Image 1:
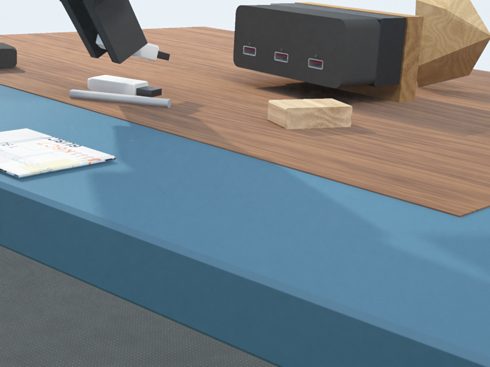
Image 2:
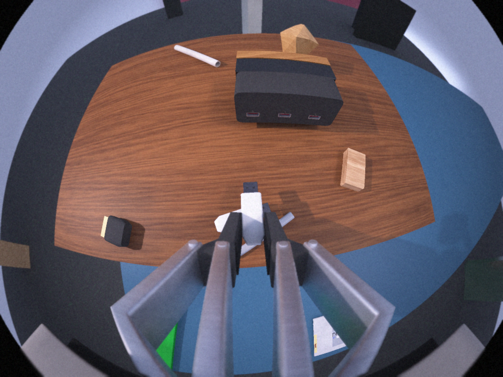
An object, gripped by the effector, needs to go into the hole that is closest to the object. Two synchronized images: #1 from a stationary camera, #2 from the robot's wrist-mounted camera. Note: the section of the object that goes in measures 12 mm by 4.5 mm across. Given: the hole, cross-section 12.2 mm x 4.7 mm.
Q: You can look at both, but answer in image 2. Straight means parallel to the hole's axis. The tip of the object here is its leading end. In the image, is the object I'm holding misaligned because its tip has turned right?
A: No
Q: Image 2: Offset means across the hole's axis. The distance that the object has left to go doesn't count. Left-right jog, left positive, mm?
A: -2.3 mm
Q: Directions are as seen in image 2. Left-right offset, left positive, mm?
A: 2.3 mm
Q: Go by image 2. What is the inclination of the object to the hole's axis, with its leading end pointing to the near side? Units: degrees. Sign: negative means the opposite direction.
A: -15
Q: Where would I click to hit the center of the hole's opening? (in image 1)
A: (249, 50)
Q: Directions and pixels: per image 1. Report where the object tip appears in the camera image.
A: (163, 56)
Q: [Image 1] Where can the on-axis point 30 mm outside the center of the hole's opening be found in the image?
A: (217, 52)
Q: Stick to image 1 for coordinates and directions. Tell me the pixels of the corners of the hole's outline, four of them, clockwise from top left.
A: (244, 46), (255, 48), (255, 55), (243, 53)
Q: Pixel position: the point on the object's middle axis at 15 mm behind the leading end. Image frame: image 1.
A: (146, 51)
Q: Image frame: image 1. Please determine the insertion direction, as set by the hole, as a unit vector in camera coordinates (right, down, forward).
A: [0.75, -0.14, 0.65]
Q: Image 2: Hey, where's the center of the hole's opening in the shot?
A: (252, 114)
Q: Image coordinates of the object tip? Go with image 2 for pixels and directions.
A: (250, 183)
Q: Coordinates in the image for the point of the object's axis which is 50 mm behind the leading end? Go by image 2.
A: (253, 241)
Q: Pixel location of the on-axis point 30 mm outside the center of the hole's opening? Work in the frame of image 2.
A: (252, 138)
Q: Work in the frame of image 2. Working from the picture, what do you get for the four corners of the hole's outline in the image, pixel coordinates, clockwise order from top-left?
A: (246, 113), (258, 113), (258, 116), (247, 116)
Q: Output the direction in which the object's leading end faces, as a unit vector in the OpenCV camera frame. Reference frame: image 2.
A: [-0.06, -0.83, 0.55]
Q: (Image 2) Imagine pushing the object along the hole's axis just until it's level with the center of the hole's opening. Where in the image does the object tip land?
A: (250, 115)
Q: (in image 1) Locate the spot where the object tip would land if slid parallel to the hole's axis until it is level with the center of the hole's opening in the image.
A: (247, 51)
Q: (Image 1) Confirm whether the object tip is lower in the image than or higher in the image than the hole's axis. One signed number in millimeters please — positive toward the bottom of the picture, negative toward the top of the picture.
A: +0.6
